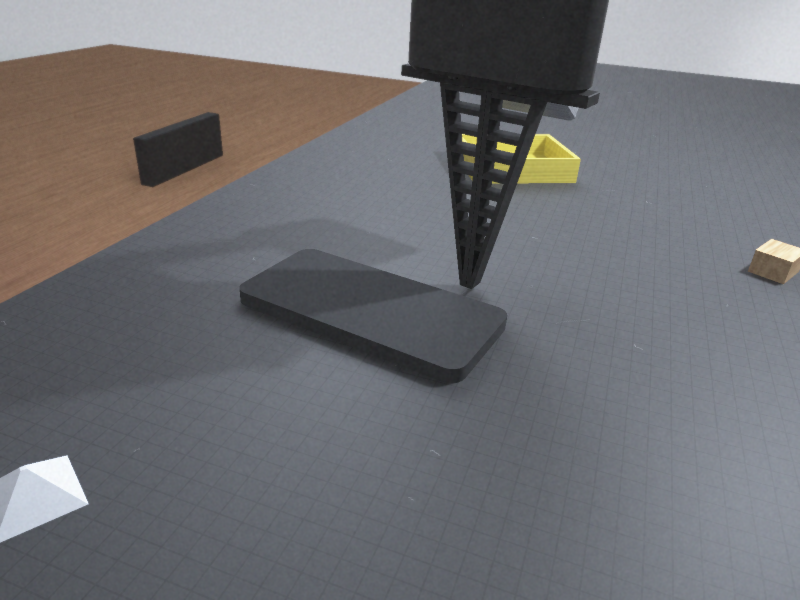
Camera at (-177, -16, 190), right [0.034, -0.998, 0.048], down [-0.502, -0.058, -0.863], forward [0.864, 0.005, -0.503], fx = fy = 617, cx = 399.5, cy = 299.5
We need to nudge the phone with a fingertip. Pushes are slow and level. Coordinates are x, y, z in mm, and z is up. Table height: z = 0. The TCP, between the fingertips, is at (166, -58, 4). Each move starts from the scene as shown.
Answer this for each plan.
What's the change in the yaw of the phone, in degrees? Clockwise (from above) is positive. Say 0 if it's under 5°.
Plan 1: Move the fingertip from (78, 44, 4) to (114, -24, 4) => -27
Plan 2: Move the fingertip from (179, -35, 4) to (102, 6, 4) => 32
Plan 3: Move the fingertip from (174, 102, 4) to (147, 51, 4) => 0
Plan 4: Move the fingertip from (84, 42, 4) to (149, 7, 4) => 25
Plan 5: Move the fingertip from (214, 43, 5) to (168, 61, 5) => -17
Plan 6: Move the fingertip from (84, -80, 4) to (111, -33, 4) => 0
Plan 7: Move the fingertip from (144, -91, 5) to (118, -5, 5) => 27
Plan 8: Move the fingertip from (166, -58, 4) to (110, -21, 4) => 28
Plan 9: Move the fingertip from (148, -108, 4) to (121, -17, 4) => 24
